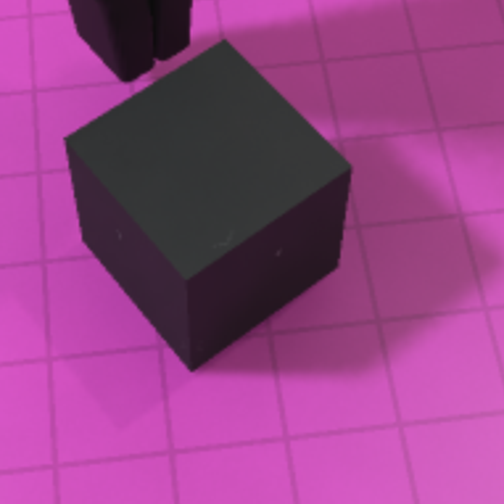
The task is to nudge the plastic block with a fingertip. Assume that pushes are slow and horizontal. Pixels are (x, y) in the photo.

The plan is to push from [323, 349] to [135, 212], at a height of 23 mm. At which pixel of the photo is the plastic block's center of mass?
[208, 206]

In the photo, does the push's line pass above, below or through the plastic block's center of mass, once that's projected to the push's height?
Below it

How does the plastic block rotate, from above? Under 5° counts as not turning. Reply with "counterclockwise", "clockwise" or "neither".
clockwise
